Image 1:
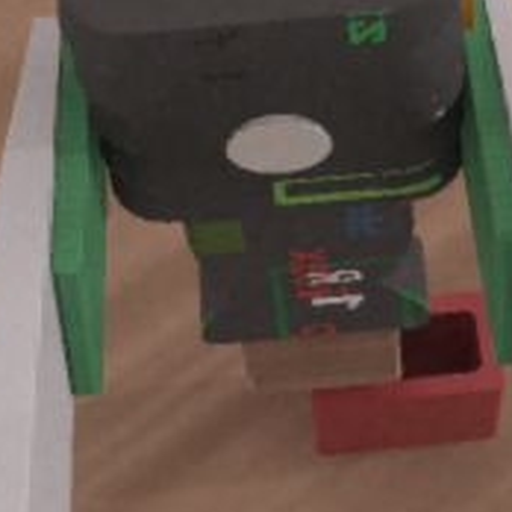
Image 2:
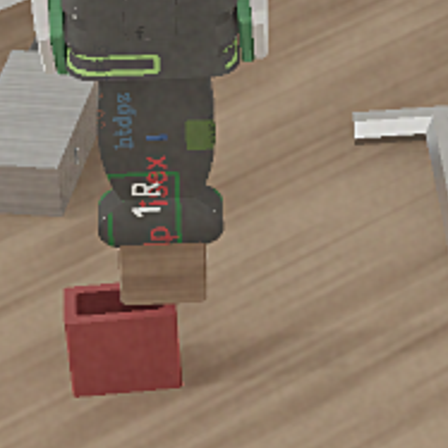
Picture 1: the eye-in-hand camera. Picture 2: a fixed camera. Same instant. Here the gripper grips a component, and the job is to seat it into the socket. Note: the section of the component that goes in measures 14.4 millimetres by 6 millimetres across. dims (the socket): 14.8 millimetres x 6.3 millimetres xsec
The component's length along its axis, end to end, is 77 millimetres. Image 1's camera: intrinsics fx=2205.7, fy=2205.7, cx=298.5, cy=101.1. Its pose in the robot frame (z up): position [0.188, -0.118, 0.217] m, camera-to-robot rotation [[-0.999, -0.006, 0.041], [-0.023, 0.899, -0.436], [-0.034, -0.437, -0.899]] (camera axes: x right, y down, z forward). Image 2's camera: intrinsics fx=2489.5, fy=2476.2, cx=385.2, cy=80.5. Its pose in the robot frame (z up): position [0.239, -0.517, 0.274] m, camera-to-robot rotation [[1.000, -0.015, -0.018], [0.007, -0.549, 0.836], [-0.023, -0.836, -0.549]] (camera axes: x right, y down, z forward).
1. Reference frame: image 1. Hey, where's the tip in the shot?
(324, 360)
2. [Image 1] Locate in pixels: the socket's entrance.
(402, 348)
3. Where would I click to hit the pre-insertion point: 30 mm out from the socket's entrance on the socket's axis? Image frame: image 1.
(405, 228)
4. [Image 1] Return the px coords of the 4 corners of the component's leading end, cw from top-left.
(251, 339), (393, 326), (398, 381), (255, 394)
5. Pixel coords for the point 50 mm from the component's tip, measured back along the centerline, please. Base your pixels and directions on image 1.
(284, 111)
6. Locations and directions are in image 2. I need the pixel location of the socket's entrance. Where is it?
(119, 300)
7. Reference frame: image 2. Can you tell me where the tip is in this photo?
(164, 292)
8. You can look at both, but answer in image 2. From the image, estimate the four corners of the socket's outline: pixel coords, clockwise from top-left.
(74, 293), (163, 285), (164, 308), (75, 316)
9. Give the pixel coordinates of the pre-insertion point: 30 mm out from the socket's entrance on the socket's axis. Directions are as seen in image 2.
(104, 154)
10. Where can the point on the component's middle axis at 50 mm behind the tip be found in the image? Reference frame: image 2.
(152, 50)
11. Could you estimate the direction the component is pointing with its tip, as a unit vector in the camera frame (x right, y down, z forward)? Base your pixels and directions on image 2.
[-0.02, 0.81, 0.59]
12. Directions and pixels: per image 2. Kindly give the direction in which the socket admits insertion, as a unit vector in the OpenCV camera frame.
[0.02, 0.84, 0.55]
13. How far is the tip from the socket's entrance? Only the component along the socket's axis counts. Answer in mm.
0.5 mm
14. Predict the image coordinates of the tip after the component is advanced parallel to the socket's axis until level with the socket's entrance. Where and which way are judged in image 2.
(164, 294)
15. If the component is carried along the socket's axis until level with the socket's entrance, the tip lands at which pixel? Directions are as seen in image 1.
(324, 361)
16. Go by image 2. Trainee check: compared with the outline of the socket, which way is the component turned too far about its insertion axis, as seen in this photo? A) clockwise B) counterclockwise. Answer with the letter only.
A
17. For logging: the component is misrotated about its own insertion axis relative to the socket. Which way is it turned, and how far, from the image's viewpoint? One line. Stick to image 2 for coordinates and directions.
clockwise 2 degrees
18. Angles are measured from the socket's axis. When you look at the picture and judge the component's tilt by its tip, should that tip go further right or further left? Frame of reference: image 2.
The tip should go further right.
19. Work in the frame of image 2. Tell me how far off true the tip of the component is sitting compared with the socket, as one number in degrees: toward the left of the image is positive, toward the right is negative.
2°
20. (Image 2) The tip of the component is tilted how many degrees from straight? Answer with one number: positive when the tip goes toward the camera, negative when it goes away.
-3°
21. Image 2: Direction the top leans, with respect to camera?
Toward the camera.
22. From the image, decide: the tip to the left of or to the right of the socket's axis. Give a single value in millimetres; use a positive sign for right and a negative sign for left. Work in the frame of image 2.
7.6
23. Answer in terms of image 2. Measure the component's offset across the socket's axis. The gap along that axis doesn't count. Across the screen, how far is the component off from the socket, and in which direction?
7.6 mm to the right
